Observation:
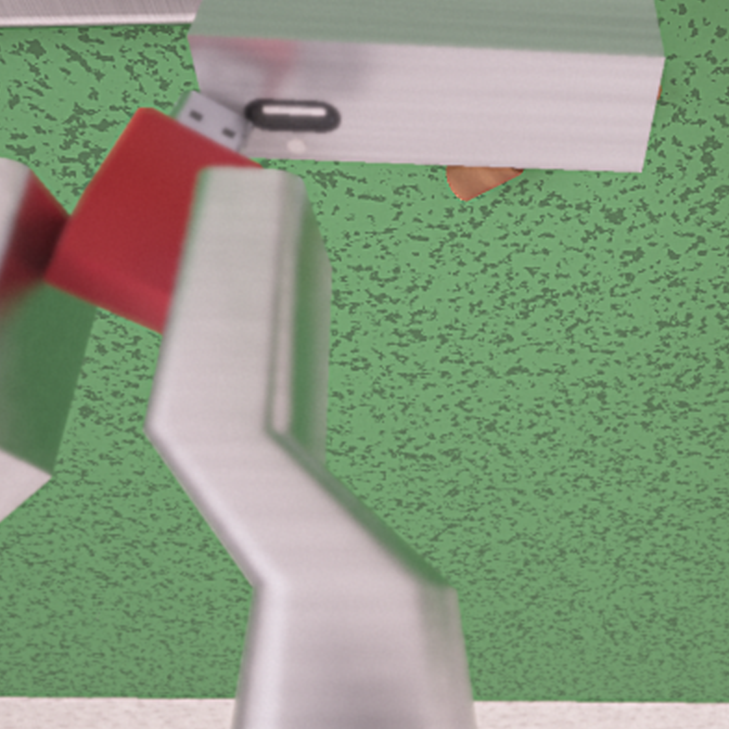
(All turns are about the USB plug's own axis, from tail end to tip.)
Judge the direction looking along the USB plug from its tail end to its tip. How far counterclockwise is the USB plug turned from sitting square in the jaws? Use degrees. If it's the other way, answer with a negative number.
-32
